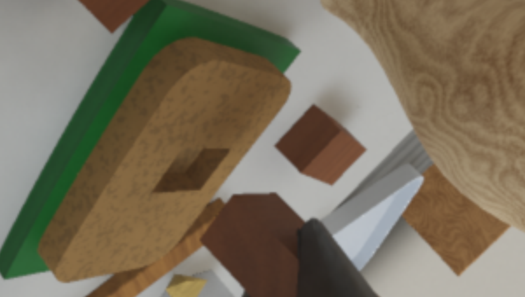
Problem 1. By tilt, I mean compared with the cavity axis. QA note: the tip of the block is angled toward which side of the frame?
Left
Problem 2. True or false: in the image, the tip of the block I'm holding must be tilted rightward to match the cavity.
True
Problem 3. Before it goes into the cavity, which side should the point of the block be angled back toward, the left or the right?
It should be angled back toward the right.
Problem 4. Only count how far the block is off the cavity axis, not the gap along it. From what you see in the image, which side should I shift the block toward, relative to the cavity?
The left
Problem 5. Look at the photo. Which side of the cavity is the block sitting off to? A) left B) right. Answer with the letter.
B
